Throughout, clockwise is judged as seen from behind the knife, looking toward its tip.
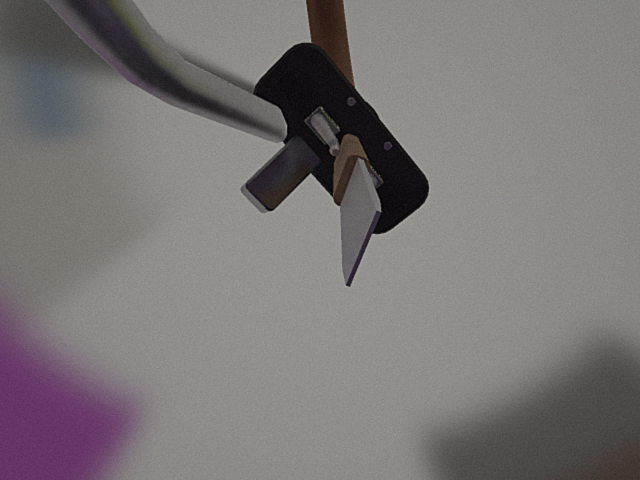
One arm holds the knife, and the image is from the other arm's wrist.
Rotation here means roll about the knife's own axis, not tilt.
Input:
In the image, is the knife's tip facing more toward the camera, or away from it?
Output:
Toward

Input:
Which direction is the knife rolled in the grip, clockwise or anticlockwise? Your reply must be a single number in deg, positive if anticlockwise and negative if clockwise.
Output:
-29.3
